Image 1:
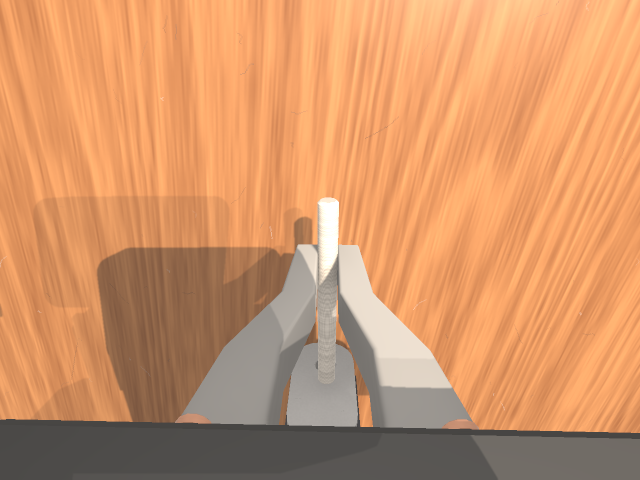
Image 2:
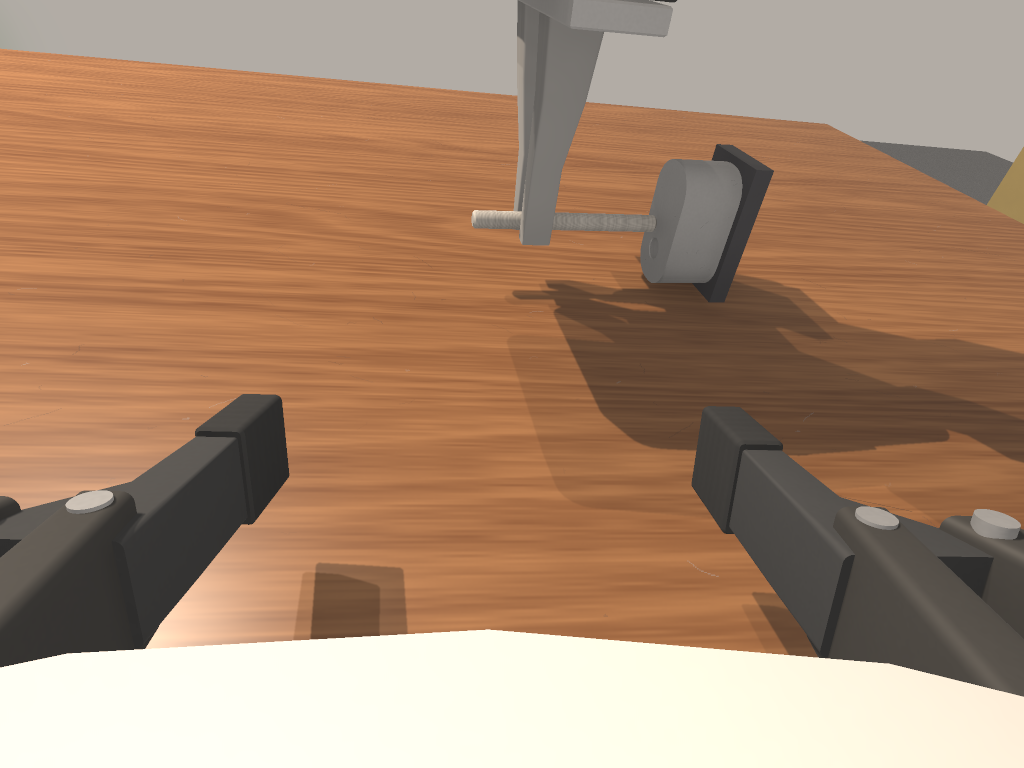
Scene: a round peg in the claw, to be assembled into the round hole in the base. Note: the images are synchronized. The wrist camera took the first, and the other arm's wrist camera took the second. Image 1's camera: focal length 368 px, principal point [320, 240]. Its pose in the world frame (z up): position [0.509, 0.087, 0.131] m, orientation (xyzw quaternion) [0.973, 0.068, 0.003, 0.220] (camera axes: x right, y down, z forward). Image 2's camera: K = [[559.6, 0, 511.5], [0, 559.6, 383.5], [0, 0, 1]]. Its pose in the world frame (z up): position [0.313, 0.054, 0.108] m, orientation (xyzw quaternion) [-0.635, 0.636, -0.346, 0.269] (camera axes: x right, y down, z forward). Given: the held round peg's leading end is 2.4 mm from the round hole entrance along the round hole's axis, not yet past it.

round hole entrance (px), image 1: [325, 364]
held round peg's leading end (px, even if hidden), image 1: [326, 379]
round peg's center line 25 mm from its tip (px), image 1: [326, 327]
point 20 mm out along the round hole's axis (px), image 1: [325, 325]
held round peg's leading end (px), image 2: [654, 223]
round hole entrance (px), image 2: [653, 248]
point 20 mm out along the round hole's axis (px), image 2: [607, 247]
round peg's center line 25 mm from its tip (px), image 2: [594, 222]
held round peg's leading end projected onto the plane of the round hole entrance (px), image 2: [659, 223]
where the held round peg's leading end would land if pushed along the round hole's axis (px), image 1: [326, 383]
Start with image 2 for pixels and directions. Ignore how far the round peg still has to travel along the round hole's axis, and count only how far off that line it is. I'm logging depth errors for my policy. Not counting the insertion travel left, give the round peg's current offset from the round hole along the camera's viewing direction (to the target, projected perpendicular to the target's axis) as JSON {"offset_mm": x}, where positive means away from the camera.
{"offset_mm": -3.7}
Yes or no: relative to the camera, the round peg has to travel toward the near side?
No
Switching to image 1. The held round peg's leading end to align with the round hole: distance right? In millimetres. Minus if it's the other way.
-0.4
